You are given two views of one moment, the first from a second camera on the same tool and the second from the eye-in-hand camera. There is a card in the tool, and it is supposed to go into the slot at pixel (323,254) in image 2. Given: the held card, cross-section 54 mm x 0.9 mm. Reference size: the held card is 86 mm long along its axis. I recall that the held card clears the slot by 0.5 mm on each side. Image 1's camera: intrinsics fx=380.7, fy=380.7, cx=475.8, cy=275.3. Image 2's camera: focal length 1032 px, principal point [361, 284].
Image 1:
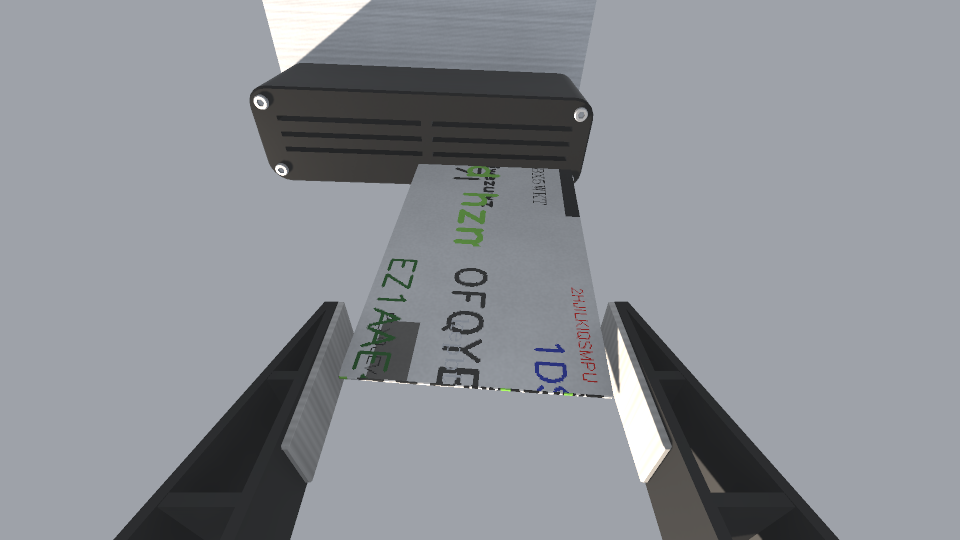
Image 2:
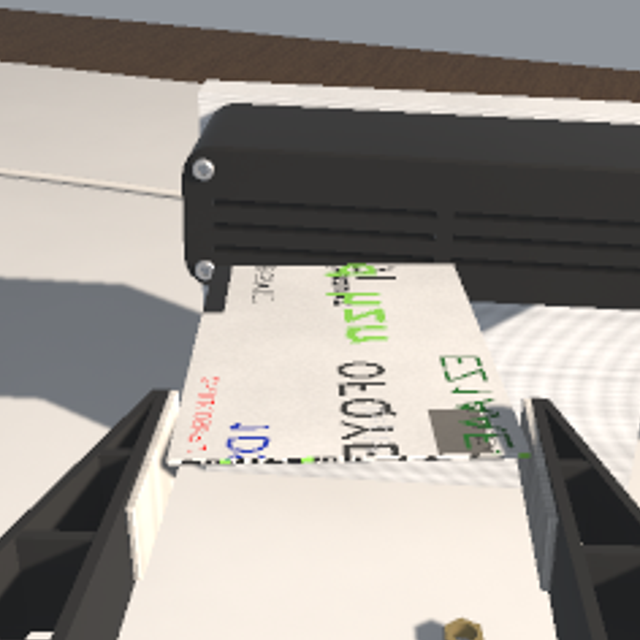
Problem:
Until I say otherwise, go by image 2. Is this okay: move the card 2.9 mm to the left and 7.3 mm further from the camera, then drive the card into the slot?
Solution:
Not yet. Swing the card's tail end 4.0 degrees to the left and 5.3 degrees further from the camera, pivoting on its leading end. Twist it 2.1 degrees clockwise, as seen from its tail end. Then make that move, and guide it straight in.
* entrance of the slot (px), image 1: [502, 126]
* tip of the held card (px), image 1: [494, 167]
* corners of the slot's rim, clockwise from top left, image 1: [432, 121], [572, 126], [571, 131], [432, 126]
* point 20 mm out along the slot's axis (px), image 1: [505, 146]
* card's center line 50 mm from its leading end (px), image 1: [484, 263]
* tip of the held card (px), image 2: [334, 266]
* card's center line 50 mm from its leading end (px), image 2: [342, 358]
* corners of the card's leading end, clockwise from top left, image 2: [219, 265], [446, 263], [446, 267], [220, 269]
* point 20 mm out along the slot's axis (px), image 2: [317, 288]
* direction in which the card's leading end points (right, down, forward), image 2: [-0.05, -0.35, 0.94]
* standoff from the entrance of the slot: 22.4 mm
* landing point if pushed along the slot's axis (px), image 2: [338, 229]
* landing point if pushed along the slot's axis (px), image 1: [492, 143]

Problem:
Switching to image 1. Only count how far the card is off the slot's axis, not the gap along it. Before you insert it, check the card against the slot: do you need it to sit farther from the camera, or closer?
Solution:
Closer

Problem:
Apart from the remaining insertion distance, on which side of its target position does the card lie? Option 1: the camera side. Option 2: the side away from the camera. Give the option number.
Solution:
2

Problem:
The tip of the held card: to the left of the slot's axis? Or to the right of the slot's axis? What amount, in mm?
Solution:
left, 4.9 mm
